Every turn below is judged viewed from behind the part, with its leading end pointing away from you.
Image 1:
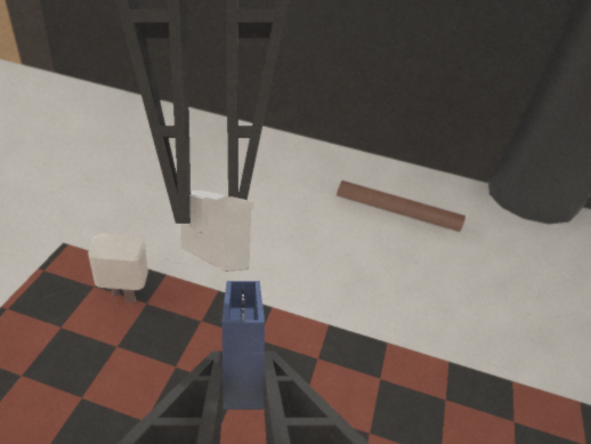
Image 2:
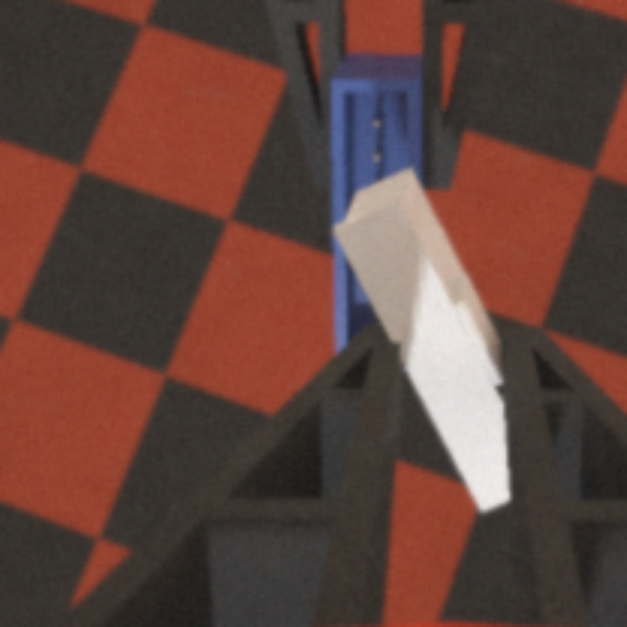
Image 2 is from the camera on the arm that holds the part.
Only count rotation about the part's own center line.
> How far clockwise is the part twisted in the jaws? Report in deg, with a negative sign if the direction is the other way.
-26
